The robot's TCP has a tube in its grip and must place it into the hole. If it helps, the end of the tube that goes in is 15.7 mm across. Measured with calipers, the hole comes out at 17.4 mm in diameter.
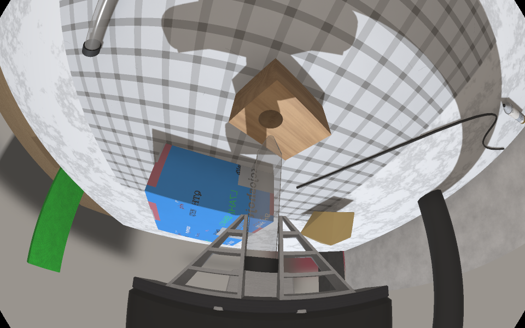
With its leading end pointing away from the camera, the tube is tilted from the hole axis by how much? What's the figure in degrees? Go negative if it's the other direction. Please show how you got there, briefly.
If it were straight, the tube would be seen about 45° from end-on
It's seen about 51° from end-on
Its tail end leans 51 - 45 = 6° farther from the camera, so its leading end points closer to the camera
Final answer: -6
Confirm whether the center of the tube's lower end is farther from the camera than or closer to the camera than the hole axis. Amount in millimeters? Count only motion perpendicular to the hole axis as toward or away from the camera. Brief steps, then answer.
Leading end at [270, 136], hole at [270, 119]
Gap along the axis ≈ 14.0 mm
Pushed straight in, it lands at [270, 123]
Its miss has a component of 3.7 px farther from the camera
Scale that way ≈ 1.06 px/mm
Offset = 3.7 / 1.06 = 3.5 mm
Final answer: 3.5 mm farther
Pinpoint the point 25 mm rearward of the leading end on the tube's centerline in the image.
[268, 169]
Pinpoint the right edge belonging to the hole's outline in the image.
[282, 119]
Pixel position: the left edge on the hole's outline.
[258, 119]
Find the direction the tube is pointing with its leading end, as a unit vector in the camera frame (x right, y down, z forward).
[0.09, -0.86, 0.51]
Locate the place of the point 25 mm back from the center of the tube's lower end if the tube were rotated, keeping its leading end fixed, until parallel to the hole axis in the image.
[270, 167]
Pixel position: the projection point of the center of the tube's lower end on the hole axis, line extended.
[270, 133]
